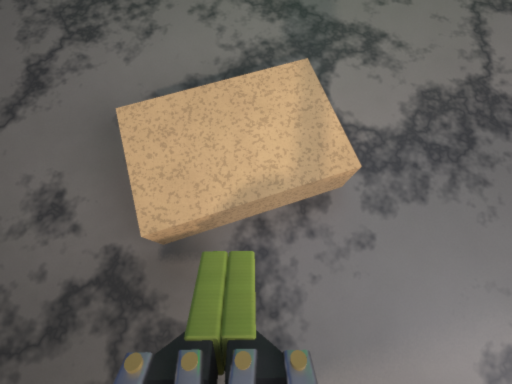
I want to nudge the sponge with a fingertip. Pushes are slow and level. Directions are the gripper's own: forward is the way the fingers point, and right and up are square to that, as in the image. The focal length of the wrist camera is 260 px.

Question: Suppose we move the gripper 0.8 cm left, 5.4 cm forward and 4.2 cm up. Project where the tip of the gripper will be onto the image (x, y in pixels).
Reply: (216, 132)

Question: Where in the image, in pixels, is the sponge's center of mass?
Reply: (236, 150)

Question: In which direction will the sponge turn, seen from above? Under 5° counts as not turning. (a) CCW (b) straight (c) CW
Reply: c
